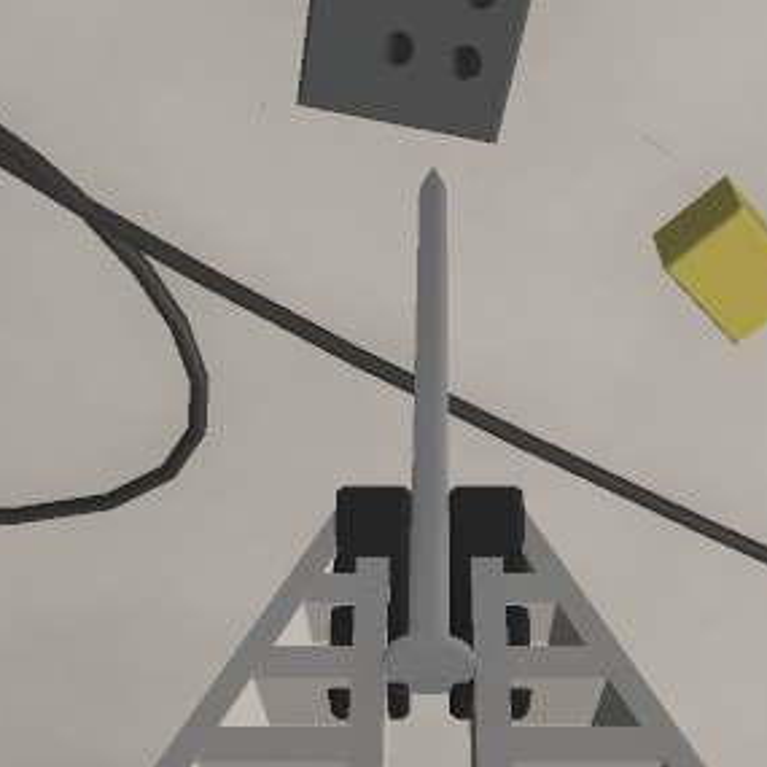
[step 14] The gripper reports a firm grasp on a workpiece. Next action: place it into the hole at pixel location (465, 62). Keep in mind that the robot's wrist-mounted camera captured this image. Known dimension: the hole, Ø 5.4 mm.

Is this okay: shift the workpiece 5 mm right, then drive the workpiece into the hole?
No. Tilt the workpiece's tail end 8.0° to the near side, pivoting on its tip. Then make that move, and slide it straight in.

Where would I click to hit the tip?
(433,169)

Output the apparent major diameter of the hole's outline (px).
35

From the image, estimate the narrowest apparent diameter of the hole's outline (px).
33

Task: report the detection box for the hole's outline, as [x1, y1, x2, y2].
[448, 45, 482, 80]

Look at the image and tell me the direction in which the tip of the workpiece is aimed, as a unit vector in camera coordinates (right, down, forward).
[0.01, -0.74, 0.67]

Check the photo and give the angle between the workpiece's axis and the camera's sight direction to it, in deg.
30.9

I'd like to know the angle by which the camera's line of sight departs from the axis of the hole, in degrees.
18.2

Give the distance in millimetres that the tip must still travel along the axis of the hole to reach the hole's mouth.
40 mm

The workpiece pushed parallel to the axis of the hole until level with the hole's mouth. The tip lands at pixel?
(432,65)

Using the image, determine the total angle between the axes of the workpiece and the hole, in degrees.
8.0
